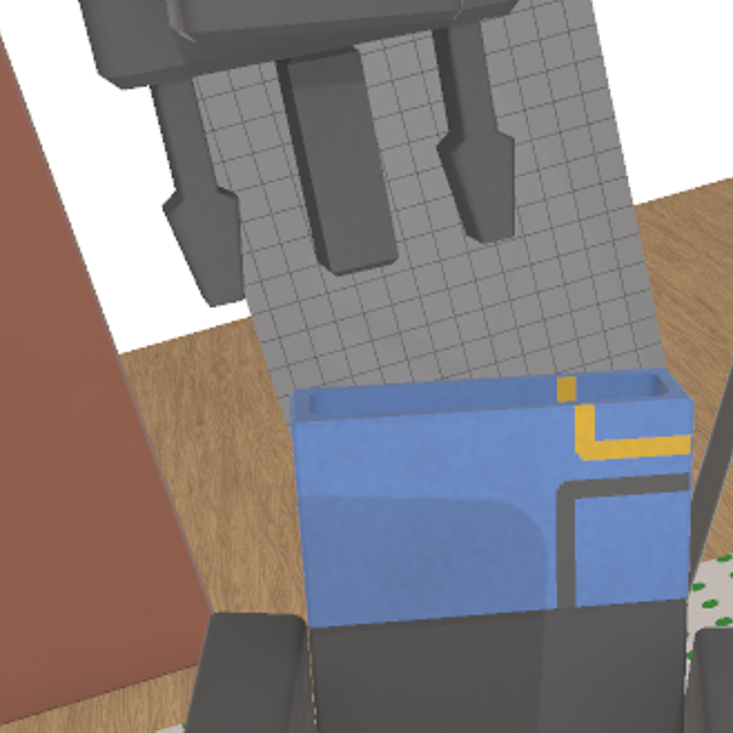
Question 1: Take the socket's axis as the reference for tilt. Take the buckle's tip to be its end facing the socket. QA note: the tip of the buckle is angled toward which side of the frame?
Right

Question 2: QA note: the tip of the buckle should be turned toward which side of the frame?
Left

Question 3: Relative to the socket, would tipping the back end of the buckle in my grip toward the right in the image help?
Yes

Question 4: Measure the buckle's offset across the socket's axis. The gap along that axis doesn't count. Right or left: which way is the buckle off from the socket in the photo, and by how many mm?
Left, 9.8 mm

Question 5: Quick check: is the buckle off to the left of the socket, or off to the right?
It's off to the left.

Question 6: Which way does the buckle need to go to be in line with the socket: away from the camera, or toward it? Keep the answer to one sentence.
It needs to go toward the camera.
